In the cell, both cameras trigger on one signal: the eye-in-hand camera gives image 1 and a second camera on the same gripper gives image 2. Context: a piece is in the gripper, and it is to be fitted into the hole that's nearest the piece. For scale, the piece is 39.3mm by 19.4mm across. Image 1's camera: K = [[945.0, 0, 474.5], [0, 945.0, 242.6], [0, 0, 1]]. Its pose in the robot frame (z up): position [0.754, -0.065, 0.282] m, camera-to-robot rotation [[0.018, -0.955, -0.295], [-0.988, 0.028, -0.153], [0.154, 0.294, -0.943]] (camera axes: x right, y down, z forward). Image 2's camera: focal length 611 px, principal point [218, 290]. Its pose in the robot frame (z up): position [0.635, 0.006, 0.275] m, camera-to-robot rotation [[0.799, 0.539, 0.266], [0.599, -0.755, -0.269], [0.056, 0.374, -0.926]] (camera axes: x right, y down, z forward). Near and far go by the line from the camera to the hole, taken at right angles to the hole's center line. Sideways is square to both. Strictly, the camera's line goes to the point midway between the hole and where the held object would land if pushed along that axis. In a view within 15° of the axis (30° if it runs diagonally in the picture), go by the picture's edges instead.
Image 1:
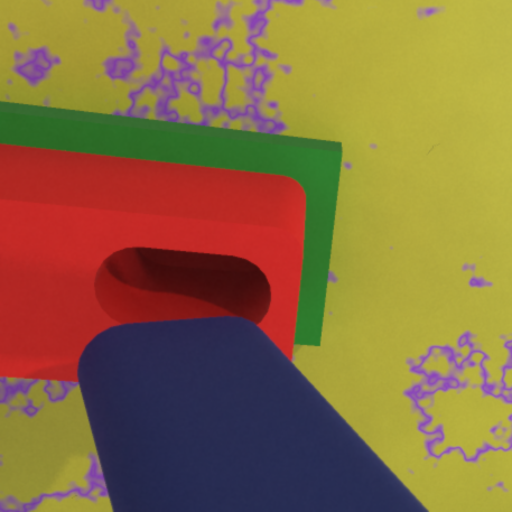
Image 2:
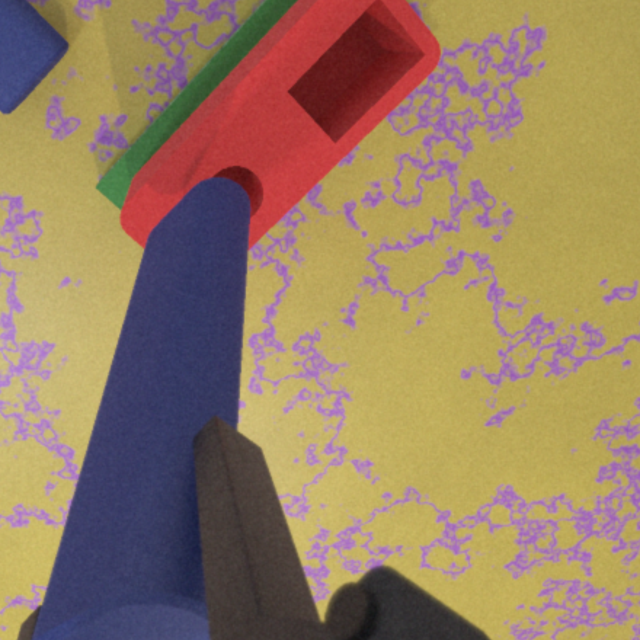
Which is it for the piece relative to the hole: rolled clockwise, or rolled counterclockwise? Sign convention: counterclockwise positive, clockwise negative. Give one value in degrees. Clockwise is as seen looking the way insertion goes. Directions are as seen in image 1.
3.8

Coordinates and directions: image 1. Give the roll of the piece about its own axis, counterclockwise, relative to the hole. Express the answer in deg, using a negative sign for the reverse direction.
3.8

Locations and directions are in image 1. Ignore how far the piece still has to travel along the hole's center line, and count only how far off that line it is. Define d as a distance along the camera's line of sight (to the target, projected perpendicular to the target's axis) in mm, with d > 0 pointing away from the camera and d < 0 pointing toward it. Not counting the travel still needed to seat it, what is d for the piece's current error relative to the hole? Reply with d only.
6.3

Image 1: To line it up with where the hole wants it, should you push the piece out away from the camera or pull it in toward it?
Pull in

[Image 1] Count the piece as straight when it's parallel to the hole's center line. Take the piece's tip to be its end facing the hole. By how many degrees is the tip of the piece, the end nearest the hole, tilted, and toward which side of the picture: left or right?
14.9° to the left

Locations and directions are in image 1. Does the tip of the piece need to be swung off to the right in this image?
Yes.

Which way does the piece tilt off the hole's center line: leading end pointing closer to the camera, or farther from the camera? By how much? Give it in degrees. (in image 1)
Farther, 11.1°

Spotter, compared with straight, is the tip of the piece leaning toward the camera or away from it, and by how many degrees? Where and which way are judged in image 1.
Away from the camera, 11.1°

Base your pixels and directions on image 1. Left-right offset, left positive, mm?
-3.9 mm

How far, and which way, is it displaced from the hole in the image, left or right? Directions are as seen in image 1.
3.9 mm right

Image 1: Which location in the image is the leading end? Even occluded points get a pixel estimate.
[177, 362]

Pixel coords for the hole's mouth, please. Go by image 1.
[184, 291]

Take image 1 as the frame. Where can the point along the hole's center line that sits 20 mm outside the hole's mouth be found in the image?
[171, 323]

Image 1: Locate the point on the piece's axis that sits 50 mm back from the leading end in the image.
[231, 455]

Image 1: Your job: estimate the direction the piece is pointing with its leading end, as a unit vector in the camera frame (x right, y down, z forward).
[-0.45, -0.20, 0.87]

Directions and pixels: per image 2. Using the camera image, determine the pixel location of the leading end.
[197, 224]

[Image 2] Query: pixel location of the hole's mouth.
[214, 215]

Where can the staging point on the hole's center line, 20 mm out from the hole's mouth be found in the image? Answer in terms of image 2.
[218, 231]

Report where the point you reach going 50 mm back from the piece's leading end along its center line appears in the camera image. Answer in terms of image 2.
[177, 334]

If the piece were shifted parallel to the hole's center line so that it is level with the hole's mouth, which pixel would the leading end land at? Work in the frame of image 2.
[195, 205]

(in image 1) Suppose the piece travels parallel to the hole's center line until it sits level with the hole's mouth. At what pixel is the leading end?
[191, 320]

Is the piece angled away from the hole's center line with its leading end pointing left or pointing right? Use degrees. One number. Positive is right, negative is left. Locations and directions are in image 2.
7.2
